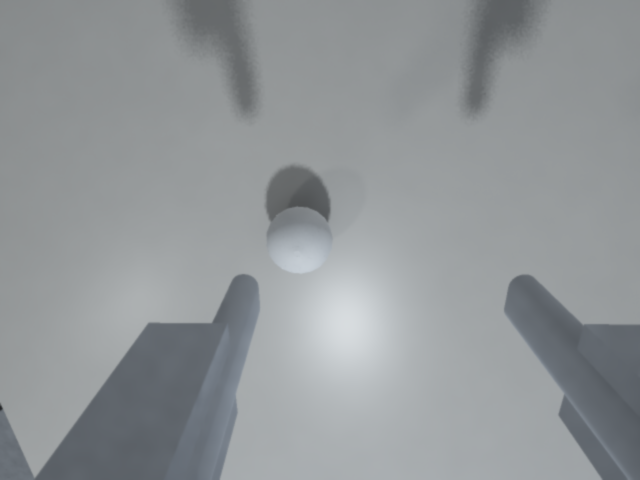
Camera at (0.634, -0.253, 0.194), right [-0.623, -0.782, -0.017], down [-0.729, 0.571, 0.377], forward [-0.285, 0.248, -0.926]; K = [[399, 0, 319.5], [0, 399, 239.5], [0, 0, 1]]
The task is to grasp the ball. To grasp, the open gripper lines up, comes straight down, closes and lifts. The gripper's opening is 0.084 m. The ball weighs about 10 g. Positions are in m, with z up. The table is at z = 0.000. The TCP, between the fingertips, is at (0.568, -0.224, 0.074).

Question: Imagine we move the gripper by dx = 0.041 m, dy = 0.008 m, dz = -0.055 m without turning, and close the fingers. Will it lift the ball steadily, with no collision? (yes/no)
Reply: no

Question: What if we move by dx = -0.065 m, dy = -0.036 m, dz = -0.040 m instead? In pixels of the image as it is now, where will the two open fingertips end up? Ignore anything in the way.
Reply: (425, 307) and (609, 308)

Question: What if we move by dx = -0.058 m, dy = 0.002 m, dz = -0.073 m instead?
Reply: (347, 303) and (499, 303)

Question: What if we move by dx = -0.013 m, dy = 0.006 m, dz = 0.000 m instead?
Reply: (271, 331) and (508, 332)

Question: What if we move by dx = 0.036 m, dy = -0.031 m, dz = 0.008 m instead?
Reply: (253, 164) and (556, 163)
